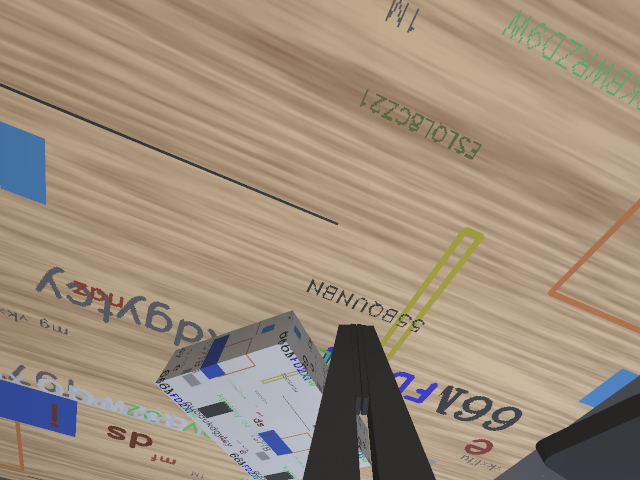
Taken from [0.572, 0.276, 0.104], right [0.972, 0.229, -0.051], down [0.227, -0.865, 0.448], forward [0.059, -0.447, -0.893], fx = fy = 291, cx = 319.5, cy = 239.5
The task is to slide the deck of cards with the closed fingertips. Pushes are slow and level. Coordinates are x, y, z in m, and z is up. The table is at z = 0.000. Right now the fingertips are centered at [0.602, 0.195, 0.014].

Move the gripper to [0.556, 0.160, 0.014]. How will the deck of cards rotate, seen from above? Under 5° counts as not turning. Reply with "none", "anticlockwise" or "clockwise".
anticlockwise
